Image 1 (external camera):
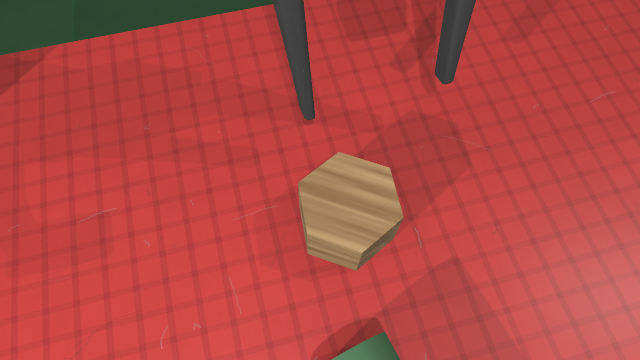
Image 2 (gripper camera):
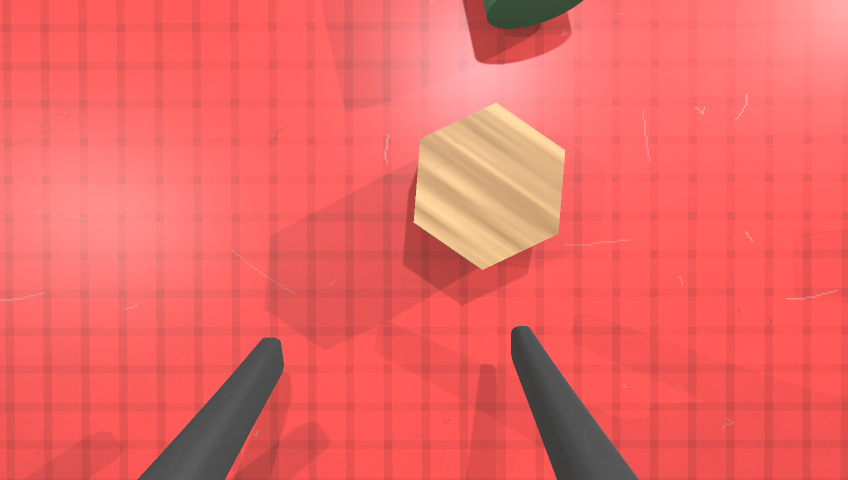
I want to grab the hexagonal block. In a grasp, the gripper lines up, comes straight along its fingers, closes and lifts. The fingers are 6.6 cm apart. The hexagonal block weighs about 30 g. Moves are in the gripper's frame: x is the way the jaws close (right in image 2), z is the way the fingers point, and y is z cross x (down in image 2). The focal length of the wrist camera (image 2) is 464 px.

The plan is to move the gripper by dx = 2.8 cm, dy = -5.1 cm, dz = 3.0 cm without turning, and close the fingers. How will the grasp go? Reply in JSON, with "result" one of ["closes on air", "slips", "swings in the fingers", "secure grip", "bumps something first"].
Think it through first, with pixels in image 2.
Open fingertips: (376, 160) and (581, 151)
Their height above the table: 2.1 cm
Way in: clear.
The fingers overlap it by 1.1 cm from their tips.
Width at the pads: 4.4 cm
Once gripped, the pads press on it head-on.
Weight: about 30 g
Center of mass: (483, 191)
The pads can hold that.
Answer: {"result": "secure grip"}

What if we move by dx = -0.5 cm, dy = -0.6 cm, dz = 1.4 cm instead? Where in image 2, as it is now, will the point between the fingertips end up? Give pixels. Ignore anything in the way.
(381, 308)

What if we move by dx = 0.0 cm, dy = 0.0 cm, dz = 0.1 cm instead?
(396, 346)

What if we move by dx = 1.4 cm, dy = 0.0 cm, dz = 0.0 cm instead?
(443, 346)

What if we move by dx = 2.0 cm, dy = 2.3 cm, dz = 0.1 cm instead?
(467, 413)

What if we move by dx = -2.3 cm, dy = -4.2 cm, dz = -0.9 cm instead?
(289, 215)
